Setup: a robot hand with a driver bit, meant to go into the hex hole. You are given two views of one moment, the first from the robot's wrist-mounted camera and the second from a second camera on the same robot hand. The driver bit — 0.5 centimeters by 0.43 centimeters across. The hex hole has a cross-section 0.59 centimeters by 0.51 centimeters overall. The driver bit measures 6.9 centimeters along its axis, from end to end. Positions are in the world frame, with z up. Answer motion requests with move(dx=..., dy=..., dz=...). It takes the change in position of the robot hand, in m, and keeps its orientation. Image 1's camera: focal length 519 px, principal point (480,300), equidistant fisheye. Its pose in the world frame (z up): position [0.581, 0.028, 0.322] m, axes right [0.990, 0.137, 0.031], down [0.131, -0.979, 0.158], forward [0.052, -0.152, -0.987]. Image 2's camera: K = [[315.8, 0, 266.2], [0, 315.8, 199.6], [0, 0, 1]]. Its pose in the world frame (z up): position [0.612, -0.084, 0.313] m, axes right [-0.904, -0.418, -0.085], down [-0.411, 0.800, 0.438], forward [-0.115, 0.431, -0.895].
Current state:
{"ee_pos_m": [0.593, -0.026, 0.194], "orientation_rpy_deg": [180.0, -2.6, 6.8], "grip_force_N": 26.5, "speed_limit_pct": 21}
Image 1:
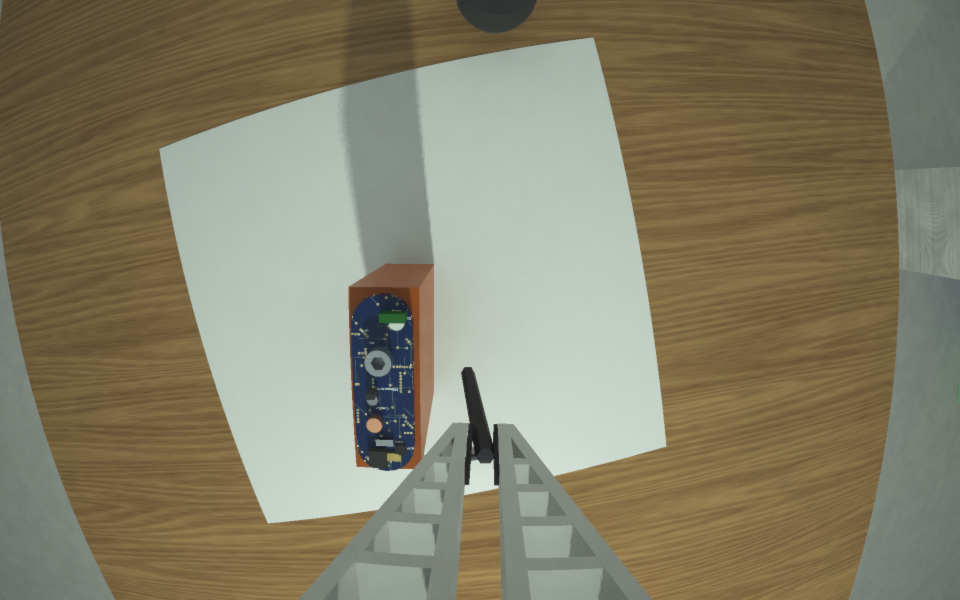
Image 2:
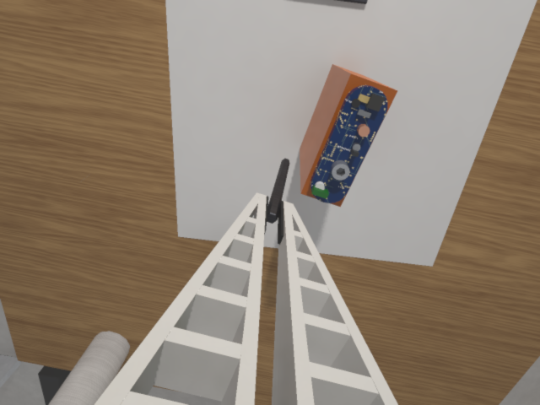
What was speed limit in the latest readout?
21%
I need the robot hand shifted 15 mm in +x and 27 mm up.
move(dx=0.015, dy=0.000, dz=0.027)
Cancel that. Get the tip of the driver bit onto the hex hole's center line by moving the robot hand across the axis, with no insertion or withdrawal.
move(dx=-0.035, dy=-0.005, dz=0.000)
